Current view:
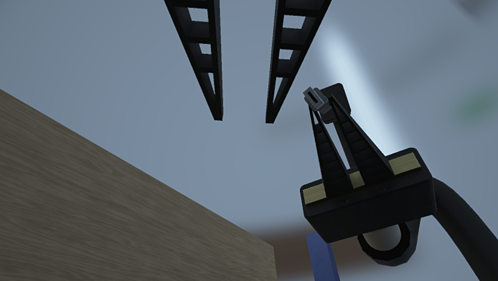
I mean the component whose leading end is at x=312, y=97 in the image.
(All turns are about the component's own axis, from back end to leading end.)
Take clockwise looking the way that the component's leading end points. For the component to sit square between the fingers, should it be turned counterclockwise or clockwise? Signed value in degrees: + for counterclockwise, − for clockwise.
17.1
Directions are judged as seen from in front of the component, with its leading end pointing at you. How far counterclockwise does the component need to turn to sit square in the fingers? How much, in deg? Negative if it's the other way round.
-17.1
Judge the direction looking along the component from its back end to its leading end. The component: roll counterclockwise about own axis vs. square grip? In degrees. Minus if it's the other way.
-17.1
